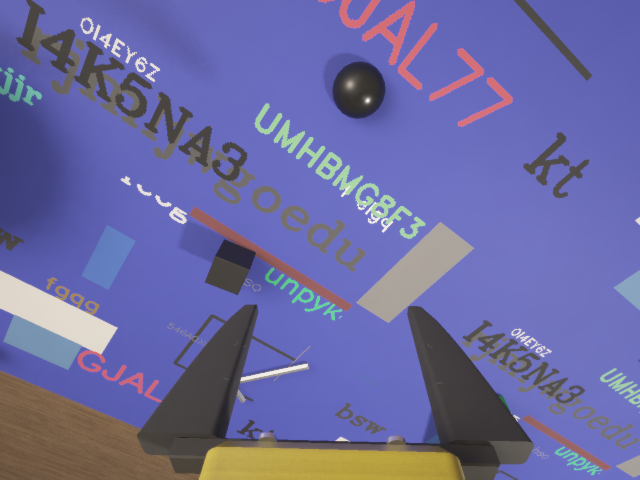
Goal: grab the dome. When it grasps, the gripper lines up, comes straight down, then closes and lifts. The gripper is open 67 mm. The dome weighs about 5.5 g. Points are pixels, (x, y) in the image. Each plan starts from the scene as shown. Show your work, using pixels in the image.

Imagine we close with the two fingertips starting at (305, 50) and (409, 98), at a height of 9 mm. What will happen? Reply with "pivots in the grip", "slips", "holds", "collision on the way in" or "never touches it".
Way in: clear.
The fingers overlap it by 6 mm from their tips.
They meet a corner or a slope.
That's too steep for friction to hold.
Answer: slips

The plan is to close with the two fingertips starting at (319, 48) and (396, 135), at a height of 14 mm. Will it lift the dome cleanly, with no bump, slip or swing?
Way in: clear.
The fingers overlap it by 2 mm from their tips.
They meet a corner or a slope.
That's too steep for friction to hold.
Answer: No
